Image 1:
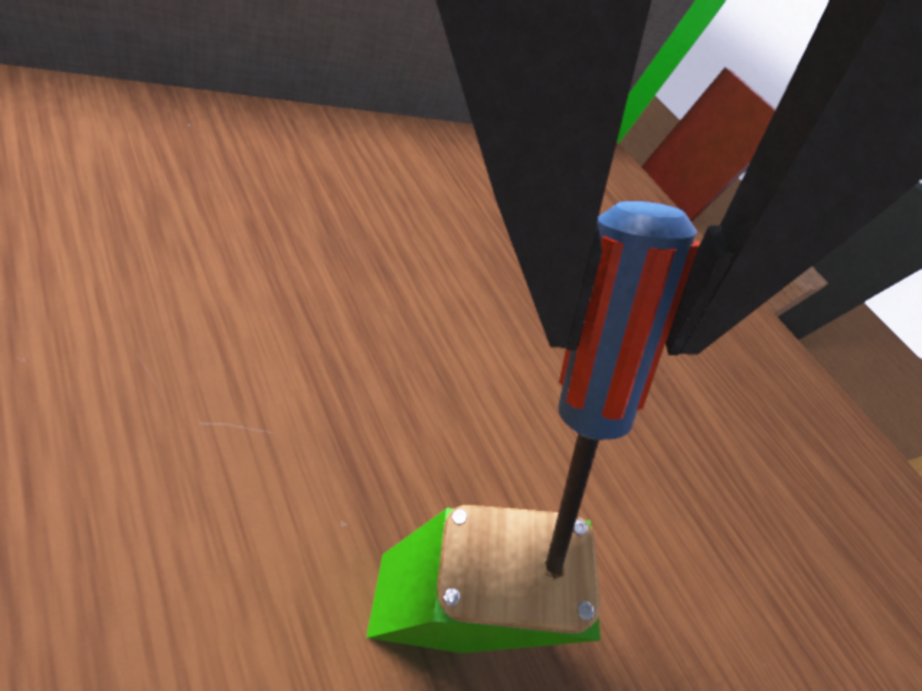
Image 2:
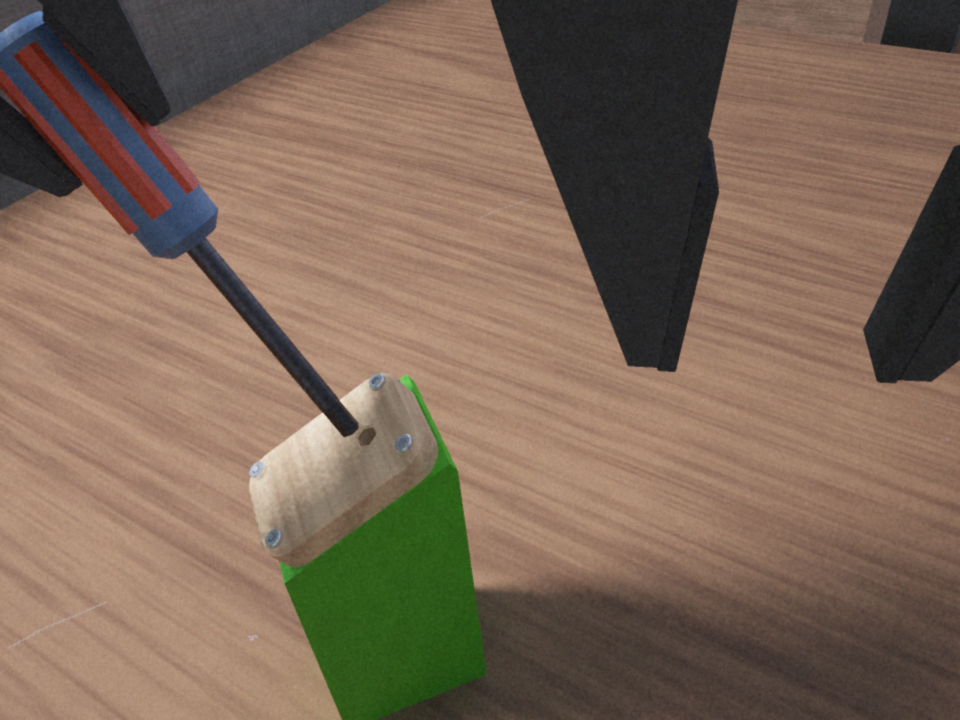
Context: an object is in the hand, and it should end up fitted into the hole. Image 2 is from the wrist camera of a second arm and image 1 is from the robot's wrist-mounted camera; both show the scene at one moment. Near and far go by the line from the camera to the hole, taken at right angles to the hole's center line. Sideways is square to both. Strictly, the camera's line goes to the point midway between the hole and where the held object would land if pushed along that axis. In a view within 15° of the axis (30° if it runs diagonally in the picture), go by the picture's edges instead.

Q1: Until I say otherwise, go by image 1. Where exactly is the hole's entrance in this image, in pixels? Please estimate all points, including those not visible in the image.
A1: (554,568)

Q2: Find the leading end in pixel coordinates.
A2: (553,567)

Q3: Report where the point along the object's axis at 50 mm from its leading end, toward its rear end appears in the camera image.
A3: (582,458)

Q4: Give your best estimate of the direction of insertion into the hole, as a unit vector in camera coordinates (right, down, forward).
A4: [0.04, 0.64, 0.77]

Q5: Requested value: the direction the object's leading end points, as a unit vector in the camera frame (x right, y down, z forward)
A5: [-0.05, 0.86, 0.51]

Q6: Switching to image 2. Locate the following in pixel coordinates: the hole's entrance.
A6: (365,435)

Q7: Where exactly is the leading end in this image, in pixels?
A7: (351,430)

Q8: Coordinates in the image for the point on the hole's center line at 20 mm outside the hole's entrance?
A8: (320,398)

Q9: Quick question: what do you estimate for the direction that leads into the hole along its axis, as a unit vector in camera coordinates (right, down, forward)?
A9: [0.48, 0.54, 0.70]

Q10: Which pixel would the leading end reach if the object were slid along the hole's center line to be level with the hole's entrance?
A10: (363,440)

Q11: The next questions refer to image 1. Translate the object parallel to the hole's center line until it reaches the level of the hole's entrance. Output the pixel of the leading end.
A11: (551,571)

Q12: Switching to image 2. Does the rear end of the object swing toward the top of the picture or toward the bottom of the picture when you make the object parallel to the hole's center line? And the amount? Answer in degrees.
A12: Down, 10 degrees

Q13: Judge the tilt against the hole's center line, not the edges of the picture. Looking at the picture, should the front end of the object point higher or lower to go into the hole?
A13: higher

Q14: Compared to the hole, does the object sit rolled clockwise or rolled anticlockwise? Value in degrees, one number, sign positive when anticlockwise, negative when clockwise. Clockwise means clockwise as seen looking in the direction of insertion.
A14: 0

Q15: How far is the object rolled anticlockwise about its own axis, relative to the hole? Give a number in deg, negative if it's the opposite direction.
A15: 0

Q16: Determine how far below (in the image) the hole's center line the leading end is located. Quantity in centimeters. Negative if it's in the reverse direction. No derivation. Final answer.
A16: 0.14

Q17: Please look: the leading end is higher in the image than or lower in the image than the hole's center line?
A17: Lower

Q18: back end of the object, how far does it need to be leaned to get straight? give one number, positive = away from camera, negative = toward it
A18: -18°

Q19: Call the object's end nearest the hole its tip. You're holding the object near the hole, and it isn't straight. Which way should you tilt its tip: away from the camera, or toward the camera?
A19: away
